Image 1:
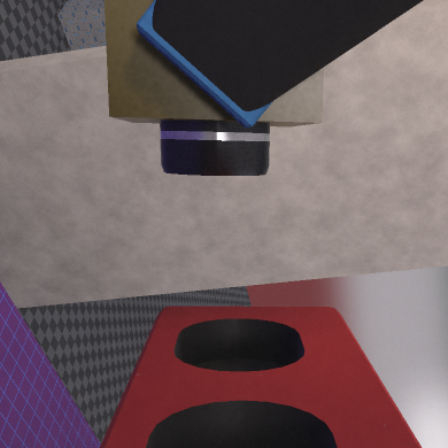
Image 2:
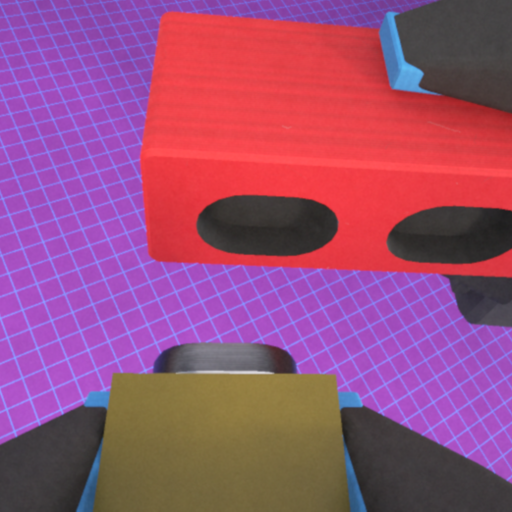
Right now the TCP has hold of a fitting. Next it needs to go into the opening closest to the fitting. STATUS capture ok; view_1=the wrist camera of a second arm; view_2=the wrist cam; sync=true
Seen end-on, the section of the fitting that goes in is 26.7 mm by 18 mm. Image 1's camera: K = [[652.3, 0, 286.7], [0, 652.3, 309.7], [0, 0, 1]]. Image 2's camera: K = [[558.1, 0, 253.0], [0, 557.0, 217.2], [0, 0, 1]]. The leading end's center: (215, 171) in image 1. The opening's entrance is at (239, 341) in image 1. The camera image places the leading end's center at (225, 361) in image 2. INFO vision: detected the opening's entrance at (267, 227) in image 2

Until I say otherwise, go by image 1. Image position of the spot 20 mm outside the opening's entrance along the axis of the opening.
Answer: (240, 226)

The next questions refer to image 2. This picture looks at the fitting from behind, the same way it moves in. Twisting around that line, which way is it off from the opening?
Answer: Counterclockwise.

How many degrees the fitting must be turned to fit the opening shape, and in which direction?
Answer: 3° clockwise

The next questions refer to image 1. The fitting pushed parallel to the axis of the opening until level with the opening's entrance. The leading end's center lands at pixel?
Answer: (215, 328)

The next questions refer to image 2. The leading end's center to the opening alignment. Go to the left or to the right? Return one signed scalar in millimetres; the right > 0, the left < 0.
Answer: 8.6

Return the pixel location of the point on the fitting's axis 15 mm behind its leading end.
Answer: (224, 445)

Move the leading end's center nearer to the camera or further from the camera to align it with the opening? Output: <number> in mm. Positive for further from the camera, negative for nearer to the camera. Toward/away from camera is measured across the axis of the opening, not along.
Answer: -3.6

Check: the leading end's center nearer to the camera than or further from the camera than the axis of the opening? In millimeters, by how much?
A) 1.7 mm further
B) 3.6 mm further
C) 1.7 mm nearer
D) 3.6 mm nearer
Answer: B

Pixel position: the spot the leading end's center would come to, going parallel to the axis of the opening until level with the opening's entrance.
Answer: (227, 237)

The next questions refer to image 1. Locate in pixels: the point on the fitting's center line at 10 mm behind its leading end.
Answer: (214, 112)

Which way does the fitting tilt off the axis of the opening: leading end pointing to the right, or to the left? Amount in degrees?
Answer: 0°
